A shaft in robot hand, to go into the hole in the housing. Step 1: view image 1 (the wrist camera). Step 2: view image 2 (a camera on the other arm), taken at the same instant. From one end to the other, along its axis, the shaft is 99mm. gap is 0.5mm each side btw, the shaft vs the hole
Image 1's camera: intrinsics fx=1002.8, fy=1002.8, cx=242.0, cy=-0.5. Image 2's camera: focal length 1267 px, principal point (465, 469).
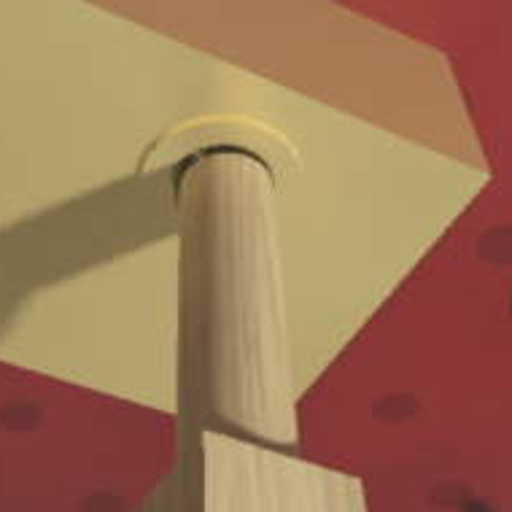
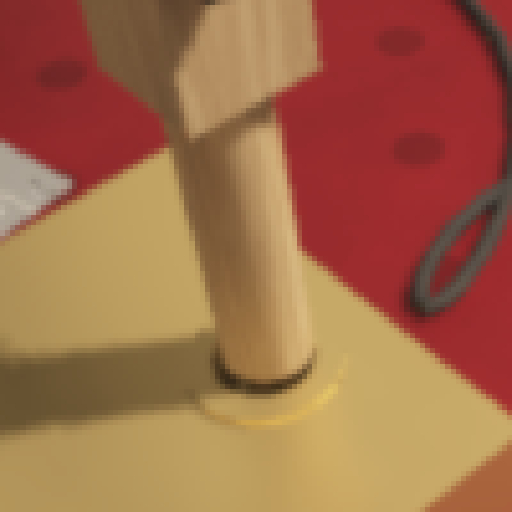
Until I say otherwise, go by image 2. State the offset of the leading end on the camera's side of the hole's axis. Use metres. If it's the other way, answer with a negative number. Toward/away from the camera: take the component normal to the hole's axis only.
-0.0004
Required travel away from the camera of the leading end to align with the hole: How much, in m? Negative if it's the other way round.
-0.0004
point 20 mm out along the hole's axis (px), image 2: (245, 275)
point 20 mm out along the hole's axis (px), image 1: (224, 271)
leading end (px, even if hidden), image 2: (269, 354)
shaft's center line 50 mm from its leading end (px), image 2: (219, 119)
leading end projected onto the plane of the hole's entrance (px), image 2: (269, 354)
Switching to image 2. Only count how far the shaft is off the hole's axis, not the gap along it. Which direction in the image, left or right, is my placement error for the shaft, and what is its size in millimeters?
Right, 1.1 mm
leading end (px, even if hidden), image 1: (225, 181)
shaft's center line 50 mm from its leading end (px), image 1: (236, 440)
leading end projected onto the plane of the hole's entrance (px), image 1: (225, 180)
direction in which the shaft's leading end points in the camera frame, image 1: [-0.04, -0.52, 0.85]
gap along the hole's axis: 0.0002 m
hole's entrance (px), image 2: (263, 357)
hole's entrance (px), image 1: (221, 185)
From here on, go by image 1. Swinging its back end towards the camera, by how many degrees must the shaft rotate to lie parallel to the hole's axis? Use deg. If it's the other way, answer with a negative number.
0
